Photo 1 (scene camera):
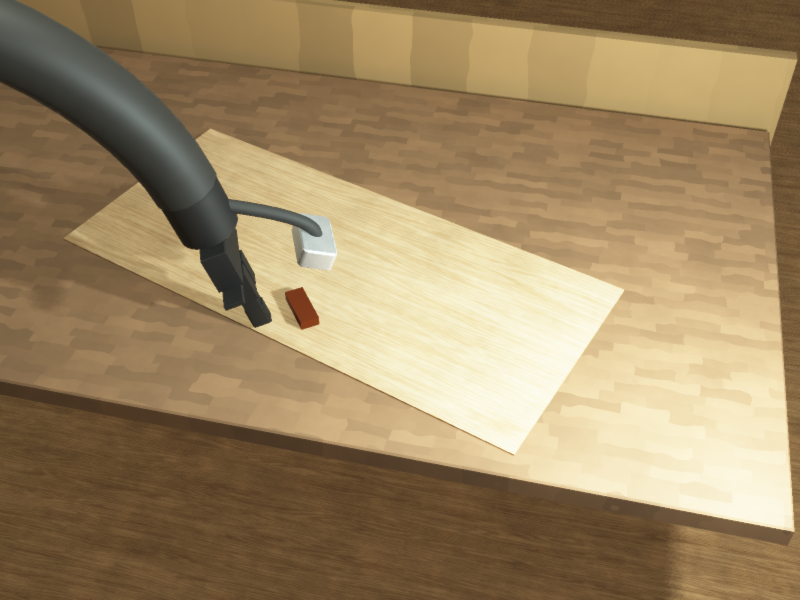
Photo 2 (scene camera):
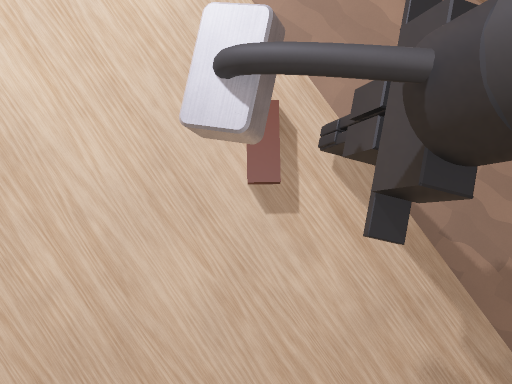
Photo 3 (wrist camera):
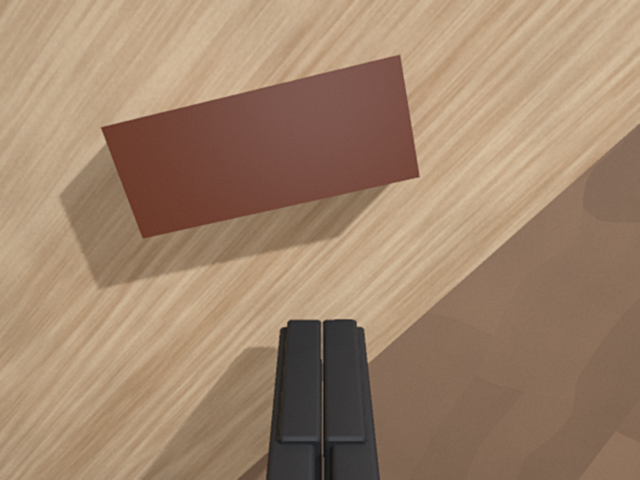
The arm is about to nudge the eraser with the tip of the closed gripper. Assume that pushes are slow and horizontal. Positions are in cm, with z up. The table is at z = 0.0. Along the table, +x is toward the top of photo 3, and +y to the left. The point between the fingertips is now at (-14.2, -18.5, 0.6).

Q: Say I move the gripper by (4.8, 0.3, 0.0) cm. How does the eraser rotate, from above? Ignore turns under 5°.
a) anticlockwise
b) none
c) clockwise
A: a
